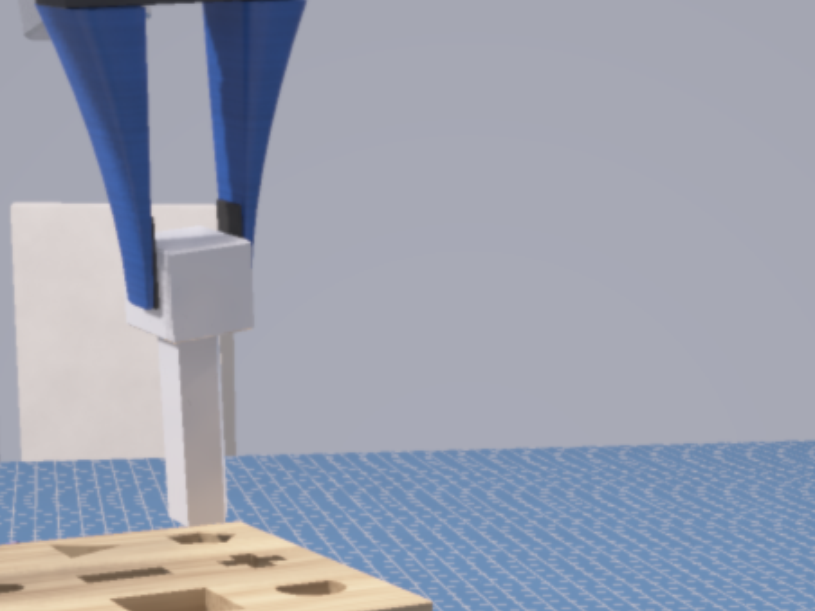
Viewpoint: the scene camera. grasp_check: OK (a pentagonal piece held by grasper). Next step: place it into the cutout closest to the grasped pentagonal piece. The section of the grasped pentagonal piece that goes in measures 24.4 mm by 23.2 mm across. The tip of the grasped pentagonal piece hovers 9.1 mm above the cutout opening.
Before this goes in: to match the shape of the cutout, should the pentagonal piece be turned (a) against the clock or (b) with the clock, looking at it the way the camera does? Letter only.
b

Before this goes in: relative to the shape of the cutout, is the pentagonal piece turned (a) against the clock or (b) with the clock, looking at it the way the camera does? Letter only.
a

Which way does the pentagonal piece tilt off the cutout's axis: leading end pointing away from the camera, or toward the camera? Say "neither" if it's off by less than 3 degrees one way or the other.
Away

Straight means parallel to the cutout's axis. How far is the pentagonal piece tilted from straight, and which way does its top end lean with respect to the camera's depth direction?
11 degrees, top end toward the camera

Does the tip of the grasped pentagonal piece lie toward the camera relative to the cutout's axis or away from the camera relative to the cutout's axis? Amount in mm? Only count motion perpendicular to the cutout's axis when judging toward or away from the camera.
Can't tell exactly from this view: probably between 14.0 mm toward and 2.0 mm away. A closer look or another angle would help.

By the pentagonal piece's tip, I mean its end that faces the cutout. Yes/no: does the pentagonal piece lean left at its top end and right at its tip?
yes

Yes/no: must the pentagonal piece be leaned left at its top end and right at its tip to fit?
no
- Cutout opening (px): x=201, y=537
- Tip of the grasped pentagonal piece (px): x=200, y=516
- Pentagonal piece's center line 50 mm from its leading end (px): x=194, y=399
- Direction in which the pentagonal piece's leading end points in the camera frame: [-0.01, 0.92, 0.38]
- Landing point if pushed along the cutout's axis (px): x=201, y=537
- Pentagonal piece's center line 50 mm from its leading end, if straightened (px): x=197, y=394
